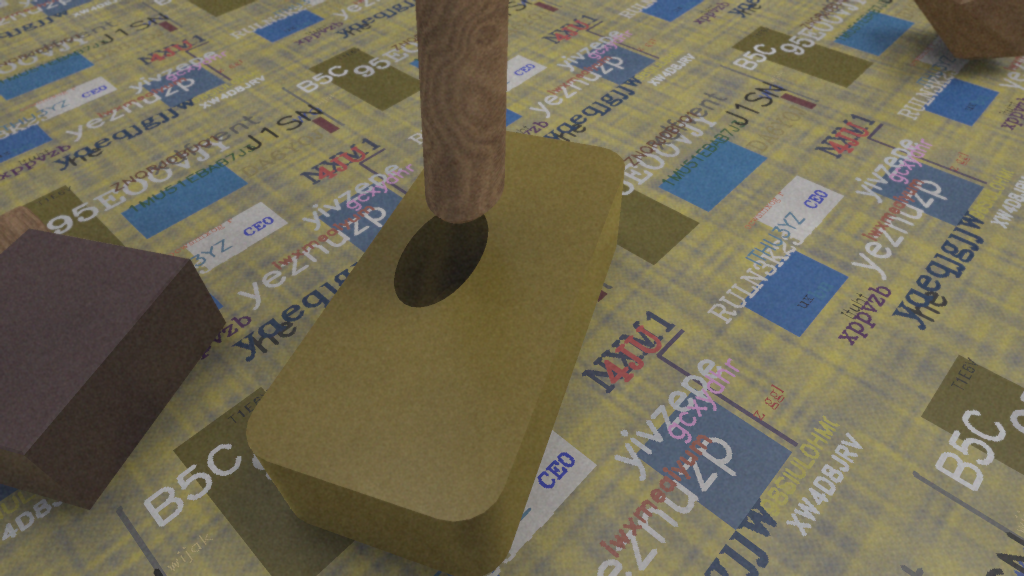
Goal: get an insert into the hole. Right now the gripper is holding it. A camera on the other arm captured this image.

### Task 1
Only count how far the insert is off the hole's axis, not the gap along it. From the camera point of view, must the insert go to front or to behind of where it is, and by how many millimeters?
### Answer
To front, 1 mm

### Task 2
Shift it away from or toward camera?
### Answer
Toward

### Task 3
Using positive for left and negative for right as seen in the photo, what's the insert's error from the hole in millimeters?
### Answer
-9 mm

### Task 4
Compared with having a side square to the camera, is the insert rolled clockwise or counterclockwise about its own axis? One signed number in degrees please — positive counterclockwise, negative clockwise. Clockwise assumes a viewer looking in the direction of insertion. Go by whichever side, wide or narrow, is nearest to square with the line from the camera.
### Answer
-8

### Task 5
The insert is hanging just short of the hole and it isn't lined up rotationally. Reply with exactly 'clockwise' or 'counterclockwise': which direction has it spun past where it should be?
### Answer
counterclockwise

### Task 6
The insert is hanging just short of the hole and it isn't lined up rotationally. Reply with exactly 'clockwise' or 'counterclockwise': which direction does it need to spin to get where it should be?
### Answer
clockwise

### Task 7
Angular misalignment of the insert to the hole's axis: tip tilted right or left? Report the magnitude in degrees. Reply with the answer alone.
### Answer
6° left

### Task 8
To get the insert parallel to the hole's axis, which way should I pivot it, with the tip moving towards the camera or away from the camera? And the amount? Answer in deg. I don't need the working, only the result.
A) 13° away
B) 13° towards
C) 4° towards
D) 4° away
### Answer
A

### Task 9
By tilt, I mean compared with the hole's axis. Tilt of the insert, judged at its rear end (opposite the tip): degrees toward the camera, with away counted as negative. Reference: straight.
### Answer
-13°
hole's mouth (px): (442, 252)
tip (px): (465, 189)
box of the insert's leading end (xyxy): [430, 161, 499, 223]
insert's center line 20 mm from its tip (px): (464, 117)
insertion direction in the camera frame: [0.04, 0.67, 0.74]
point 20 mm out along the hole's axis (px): (434, 199)
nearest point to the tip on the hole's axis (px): (433, 195)
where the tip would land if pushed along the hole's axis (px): (472, 246)
